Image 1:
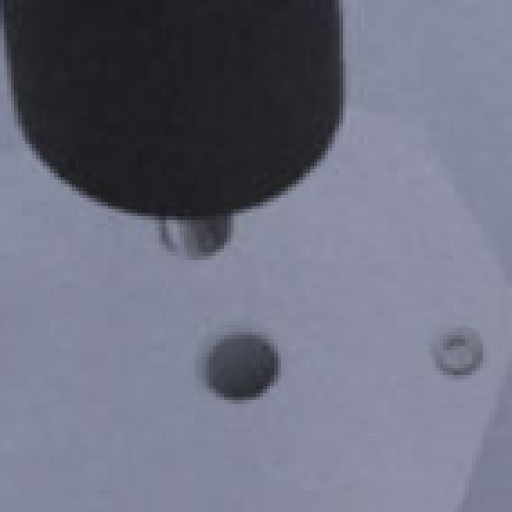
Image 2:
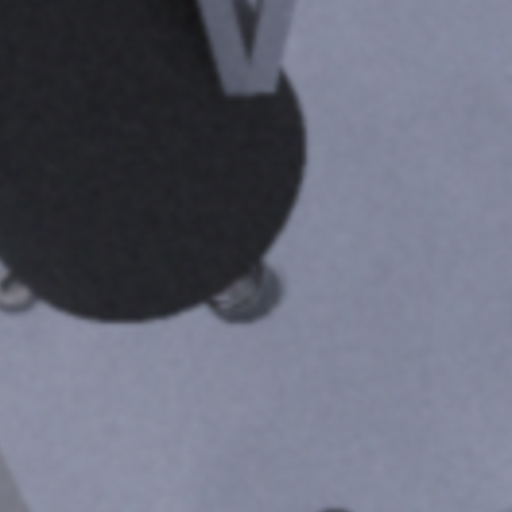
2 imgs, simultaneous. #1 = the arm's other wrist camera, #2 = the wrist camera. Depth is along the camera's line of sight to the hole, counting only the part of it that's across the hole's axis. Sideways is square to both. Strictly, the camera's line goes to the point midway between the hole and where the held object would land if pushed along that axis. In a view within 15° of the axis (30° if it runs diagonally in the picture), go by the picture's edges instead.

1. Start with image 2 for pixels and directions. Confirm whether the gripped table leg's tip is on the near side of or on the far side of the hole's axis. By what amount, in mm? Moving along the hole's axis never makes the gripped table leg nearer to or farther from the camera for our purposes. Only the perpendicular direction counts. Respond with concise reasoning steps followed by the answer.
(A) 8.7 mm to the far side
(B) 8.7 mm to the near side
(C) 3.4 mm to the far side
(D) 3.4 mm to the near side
Image 2: bottom at (232, 279), hole at (241, 286)
Image 1: bottom at (194, 230), hole at (240, 363)
Let g be the gap along the axis, d the offset away from image 2's camera, and s the offset to the right in image 2
s ≈ -0.7 mm
In image 2 it looks 1.0 mm out along the axis: 0.54 g + 0.84 d = 1.0
In image 1 it looks 14.7 mm out along the axis: 0.47 g - 0.87 d + 0.18 s = 14.7
Solving: g = 15.4 mm, d = -8.7 mm
Final answer: B

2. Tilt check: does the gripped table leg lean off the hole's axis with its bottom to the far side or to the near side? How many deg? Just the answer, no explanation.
Far side, 3°

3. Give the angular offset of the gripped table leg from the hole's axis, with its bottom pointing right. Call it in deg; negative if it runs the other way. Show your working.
Bottom at (232, 279)
30 mm back along its center line: (117, 133)
If it were straight, that would be at (178, 97)
The difference has a component of 69.6 px left
At about 11.43 px/mm, that's 69.6 / 11.43 = 6.1 mm
Its tail end leans asin(6.1 / 30) = 12° that way, so its bottom points right
Final answer: +12
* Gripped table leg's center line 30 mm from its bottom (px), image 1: (177, 45)
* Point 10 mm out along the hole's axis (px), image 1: (219, 324)
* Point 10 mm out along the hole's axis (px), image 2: (226, 236)
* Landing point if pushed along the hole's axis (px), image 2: (255, 355)
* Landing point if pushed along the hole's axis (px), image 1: (228, 295)
